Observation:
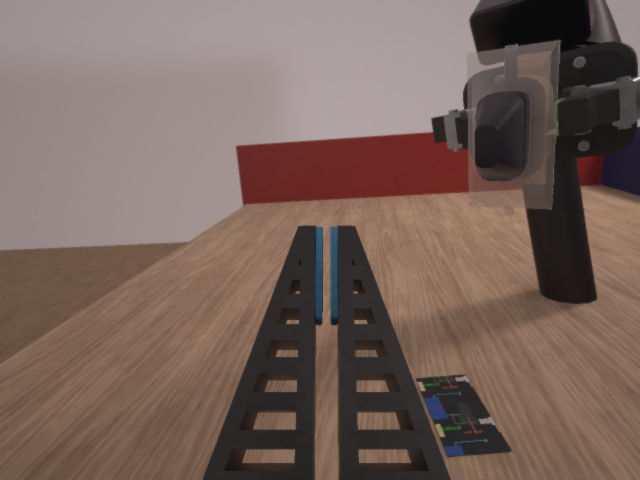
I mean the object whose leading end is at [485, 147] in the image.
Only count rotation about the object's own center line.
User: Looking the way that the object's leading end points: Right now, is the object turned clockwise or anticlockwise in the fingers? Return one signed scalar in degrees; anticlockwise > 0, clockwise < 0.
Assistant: 6.0
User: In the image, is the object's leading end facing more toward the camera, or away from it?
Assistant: Toward
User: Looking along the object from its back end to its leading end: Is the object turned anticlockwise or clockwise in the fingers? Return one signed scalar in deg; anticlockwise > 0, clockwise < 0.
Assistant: 6.0
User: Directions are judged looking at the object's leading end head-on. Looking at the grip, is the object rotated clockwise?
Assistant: Yes
